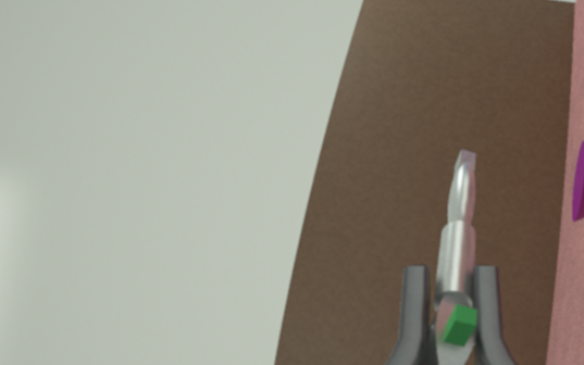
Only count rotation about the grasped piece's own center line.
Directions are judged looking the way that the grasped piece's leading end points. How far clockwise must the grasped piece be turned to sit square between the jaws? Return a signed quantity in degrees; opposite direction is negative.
-18.0
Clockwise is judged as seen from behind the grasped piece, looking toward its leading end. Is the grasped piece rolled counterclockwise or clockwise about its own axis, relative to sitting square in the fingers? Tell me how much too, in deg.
18.0 degrees clockwise
